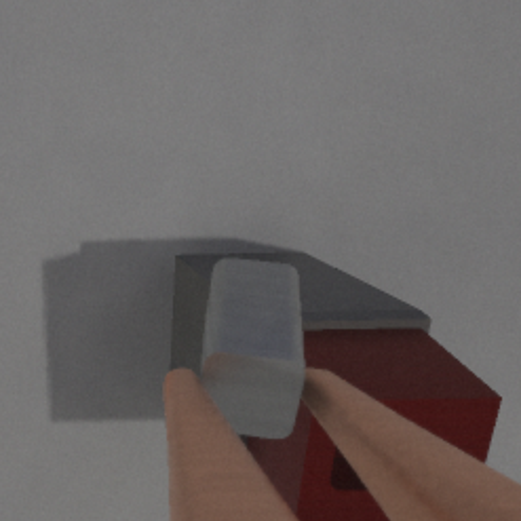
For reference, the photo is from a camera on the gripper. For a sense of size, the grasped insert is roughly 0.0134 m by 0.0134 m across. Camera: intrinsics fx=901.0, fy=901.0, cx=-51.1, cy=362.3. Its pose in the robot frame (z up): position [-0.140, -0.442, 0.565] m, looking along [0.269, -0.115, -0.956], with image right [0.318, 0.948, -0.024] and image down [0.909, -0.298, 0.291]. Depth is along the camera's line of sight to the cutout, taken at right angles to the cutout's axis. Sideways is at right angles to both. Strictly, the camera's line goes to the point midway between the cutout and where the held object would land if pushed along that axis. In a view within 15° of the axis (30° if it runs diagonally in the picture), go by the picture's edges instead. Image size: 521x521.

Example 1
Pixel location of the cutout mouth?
[370, 459]
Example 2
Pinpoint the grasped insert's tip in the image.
[250, 296]
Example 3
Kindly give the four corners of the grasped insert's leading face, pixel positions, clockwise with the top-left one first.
[214, 256], [300, 265], [285, 336], [204, 326]
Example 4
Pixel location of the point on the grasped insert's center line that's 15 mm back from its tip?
[249, 342]
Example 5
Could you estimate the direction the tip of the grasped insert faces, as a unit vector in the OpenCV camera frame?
[0.28, -0.53, 0.80]
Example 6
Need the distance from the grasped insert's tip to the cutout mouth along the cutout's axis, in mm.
4 mm
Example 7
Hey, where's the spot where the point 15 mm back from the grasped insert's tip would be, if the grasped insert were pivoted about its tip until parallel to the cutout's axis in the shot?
[278, 332]
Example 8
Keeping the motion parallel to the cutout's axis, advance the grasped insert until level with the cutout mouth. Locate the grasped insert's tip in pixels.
[244, 288]
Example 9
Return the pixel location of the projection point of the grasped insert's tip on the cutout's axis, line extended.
[379, 470]
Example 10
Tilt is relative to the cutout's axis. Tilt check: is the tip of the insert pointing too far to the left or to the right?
right
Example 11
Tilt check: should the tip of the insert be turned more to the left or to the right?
left
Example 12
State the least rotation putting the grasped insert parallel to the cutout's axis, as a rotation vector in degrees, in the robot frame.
[-17, -3, 2]
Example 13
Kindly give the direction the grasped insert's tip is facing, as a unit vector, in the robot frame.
[-0.18, 0.33, -0.93]
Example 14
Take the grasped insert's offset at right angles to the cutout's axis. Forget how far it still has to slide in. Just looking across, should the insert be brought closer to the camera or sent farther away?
farther away
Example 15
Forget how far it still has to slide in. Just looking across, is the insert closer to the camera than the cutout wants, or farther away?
closer
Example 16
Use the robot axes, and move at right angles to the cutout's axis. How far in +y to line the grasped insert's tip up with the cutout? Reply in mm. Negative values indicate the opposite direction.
16
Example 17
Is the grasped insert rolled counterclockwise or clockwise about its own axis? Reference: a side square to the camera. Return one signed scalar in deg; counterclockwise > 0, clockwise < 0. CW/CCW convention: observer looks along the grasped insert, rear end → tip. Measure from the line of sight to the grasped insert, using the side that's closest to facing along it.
-8
